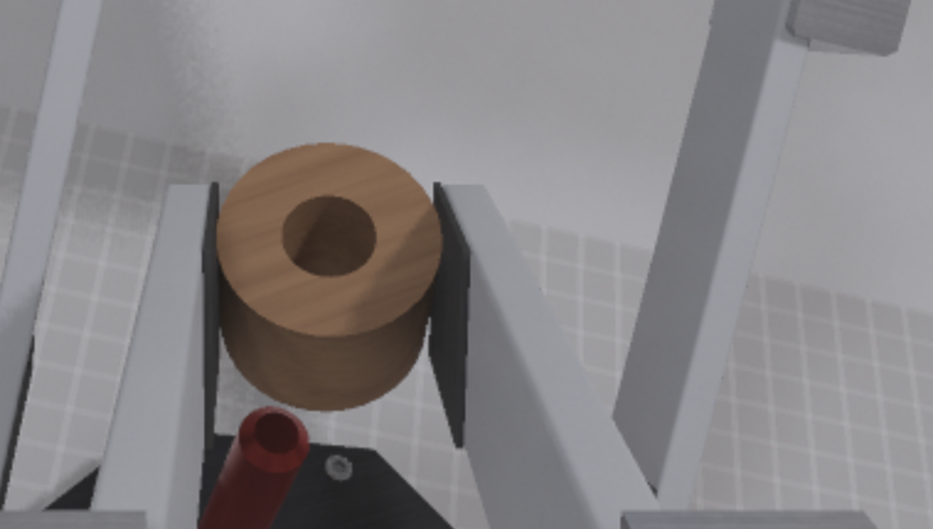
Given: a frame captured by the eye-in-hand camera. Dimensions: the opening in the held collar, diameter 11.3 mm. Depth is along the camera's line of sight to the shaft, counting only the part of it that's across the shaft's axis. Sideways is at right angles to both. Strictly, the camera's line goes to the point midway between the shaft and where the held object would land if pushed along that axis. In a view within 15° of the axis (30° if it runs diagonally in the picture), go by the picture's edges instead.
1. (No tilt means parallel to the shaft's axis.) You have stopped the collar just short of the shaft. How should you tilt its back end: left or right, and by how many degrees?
Right, 10°

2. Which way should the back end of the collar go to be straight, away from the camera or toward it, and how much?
Away from the camera, 7 degrees.

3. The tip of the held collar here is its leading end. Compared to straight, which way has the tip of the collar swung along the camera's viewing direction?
Away from the camera

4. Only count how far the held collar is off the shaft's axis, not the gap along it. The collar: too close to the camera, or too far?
Too far

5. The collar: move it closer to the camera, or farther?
Closer

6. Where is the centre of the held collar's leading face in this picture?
[323, 318]

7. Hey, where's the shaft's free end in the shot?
[276, 433]

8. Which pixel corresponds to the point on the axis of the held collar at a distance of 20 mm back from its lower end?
[328, 239]

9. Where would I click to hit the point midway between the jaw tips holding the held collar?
[325, 269]

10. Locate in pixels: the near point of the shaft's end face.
[268, 451]

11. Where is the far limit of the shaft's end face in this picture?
[285, 414]

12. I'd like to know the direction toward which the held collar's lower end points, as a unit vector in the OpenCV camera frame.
[0.00, 0.53, 0.85]

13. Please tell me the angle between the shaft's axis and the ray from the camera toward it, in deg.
29°

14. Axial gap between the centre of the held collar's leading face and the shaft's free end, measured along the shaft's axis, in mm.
30.4 mm

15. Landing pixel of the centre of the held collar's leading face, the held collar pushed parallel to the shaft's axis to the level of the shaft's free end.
[275, 423]

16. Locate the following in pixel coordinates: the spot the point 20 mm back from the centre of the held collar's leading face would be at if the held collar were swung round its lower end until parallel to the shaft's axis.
[361, 234]

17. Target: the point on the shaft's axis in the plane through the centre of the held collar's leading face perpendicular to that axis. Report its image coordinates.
[324, 329]
